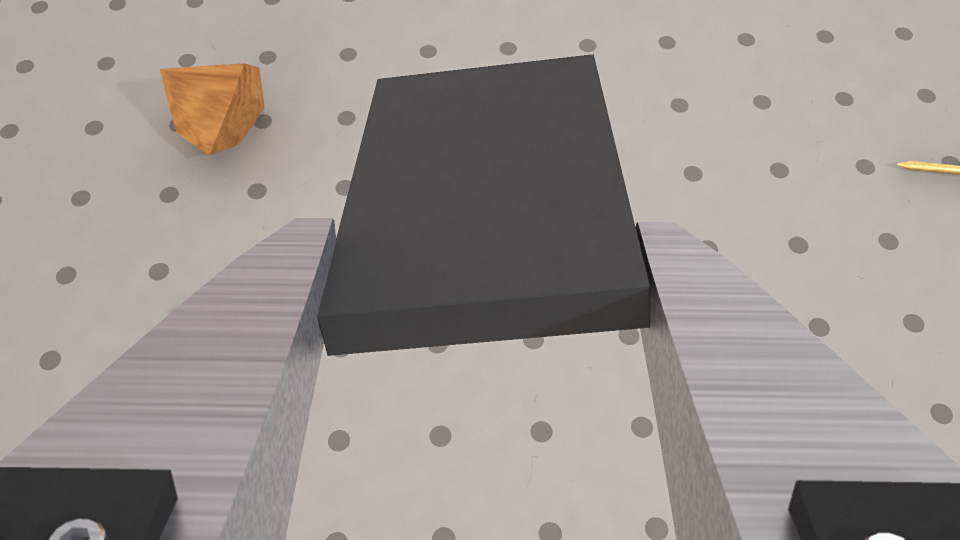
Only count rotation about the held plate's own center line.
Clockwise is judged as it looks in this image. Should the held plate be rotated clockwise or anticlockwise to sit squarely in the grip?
Clockwise
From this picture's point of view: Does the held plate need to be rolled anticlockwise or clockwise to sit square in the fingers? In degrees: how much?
7 degrees clockwise
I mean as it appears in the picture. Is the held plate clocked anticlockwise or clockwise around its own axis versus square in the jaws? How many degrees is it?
7 degrees anticlockwise
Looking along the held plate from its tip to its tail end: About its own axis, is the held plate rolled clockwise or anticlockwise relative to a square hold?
Clockwise
